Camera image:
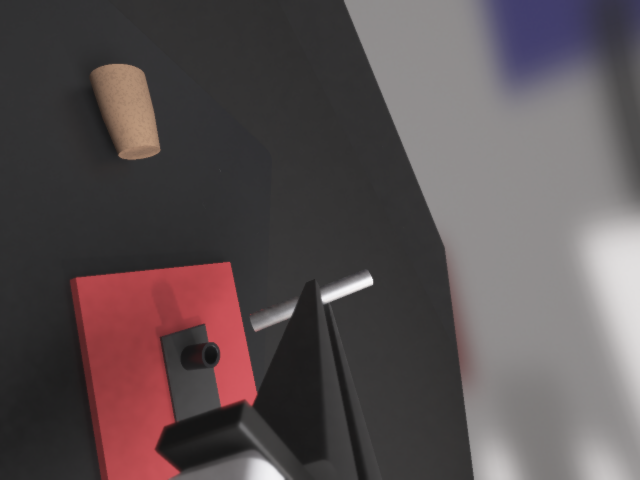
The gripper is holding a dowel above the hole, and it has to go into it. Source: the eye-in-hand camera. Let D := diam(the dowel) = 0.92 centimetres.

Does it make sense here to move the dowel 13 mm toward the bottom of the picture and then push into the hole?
No. Swing the dowel's tail end 13 degrees toward the bottom of the picture and 32 degrees nearer to the camera, pivoting on its tip. Then make that move, and slide it straight in.
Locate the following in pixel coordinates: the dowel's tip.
x=252, y=323
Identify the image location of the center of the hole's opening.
x=211, y=354
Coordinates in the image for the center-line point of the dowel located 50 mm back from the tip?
x=342, y=287
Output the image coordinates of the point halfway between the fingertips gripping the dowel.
x=318, y=292
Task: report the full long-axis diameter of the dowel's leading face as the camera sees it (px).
18 px
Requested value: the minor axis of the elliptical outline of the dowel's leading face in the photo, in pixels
2 px
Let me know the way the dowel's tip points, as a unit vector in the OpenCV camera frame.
[-0.93, 0.34, -0.15]
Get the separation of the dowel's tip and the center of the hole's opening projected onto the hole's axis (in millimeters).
30 mm
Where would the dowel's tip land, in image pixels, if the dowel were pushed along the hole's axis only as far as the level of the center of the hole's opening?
x=209, y=330
